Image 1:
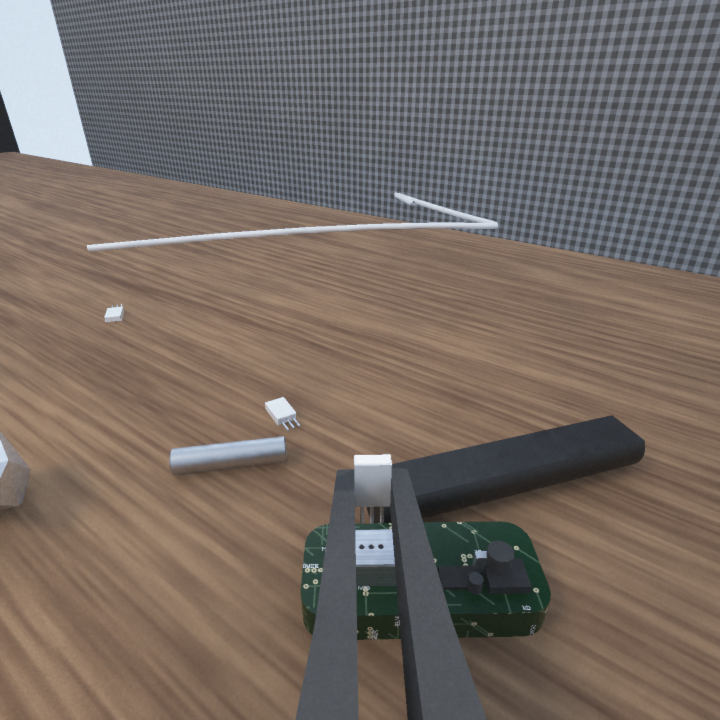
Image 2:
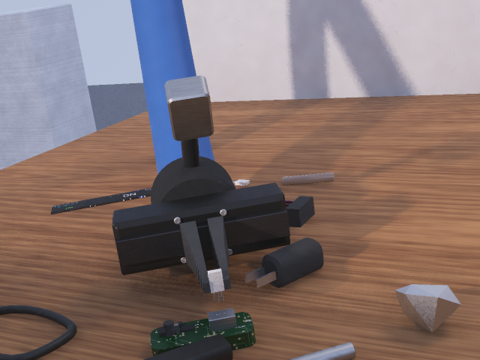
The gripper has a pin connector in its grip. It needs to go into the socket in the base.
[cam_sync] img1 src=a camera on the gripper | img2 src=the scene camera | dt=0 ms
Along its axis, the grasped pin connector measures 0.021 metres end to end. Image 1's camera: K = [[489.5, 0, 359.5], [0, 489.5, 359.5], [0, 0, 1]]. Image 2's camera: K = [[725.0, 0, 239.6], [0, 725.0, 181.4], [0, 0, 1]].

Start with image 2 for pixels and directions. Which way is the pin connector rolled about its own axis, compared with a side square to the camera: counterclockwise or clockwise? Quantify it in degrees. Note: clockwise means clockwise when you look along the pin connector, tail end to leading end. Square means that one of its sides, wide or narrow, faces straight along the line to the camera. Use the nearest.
Can't tell exactly from this view: somewhere between 38 degrees clockwise and 10 degrees counterclockwise. A closer look or another angle would help.
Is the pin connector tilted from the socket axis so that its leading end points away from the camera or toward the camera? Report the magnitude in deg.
0 degrees
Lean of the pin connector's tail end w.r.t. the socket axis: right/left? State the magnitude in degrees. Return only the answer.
0 degrees
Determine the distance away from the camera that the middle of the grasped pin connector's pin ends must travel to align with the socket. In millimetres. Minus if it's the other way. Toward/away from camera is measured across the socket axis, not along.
0
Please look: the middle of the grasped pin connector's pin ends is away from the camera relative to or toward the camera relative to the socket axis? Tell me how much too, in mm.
0 mm
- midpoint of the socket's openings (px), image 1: [371, 546]
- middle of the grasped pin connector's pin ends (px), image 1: [371, 522]
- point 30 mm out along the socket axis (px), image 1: [373, 459]
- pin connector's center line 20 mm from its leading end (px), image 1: [372, 462]
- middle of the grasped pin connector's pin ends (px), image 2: [219, 301]
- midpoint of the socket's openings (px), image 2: [221, 314]
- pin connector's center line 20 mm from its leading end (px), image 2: [214, 272]
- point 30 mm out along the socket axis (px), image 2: [214, 270]
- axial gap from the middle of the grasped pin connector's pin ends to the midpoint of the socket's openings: 9 mm
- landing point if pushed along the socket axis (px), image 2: [221, 314]
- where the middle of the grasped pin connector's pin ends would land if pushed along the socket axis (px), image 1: [371, 546]
